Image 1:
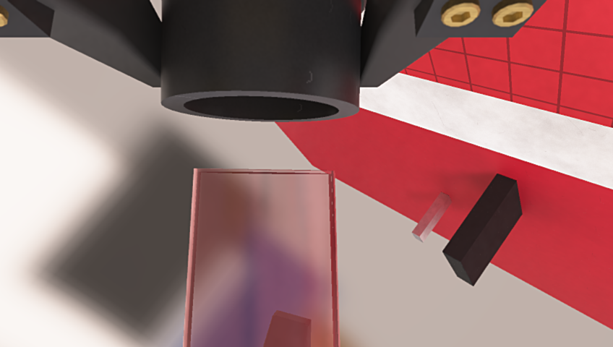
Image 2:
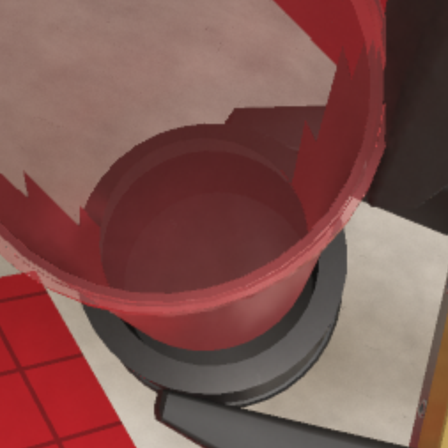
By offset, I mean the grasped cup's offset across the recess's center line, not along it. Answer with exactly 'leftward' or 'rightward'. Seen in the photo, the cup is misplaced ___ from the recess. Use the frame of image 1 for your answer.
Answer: rightward
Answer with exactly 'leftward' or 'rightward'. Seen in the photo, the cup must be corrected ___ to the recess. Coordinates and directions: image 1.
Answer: leftward
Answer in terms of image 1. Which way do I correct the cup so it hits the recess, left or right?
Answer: left
